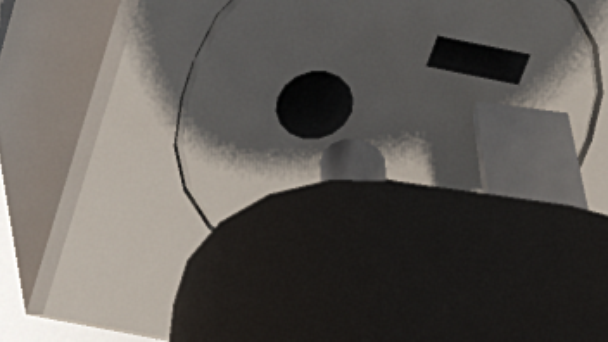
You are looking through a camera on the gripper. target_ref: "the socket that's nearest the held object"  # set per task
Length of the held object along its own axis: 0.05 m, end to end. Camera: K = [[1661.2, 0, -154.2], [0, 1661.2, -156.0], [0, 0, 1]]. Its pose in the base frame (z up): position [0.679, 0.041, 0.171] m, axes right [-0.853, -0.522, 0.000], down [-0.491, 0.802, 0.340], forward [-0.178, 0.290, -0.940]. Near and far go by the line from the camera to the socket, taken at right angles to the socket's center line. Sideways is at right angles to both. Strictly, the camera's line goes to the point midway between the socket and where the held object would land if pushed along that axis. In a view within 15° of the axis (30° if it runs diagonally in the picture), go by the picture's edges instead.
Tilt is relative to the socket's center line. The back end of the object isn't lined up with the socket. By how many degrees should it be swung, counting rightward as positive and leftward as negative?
+16°
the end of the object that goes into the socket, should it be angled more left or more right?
left
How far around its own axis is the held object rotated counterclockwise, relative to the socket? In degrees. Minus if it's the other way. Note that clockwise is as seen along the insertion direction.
12
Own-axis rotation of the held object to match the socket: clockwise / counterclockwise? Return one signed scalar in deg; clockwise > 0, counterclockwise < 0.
12
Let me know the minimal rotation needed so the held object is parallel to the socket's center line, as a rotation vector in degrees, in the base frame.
[14, -8, 0]
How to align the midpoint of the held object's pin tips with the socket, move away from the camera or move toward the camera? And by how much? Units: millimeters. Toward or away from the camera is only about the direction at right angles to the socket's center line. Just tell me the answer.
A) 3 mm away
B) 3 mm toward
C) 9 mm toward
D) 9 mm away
B
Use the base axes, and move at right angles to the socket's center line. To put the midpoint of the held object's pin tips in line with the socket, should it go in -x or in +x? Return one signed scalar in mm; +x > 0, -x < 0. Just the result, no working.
3
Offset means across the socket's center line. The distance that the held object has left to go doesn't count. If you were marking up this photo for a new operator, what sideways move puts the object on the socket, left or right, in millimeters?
Left, 1 mm
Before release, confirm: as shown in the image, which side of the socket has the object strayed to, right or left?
Right
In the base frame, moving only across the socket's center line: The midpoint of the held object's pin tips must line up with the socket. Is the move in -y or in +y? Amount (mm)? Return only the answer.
-y, 1 mm
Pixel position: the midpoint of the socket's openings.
(387, 119)
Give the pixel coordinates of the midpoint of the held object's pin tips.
(433, 171)
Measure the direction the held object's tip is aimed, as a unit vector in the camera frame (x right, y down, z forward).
[0.25, -0.45, 0.86]
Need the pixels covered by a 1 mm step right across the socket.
13.2
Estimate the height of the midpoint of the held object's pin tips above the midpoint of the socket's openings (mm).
4 mm
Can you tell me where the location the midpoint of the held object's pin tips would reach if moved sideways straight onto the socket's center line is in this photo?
(402, 143)
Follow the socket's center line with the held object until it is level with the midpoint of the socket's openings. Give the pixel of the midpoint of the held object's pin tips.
(417, 146)
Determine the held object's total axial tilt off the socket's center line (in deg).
16°
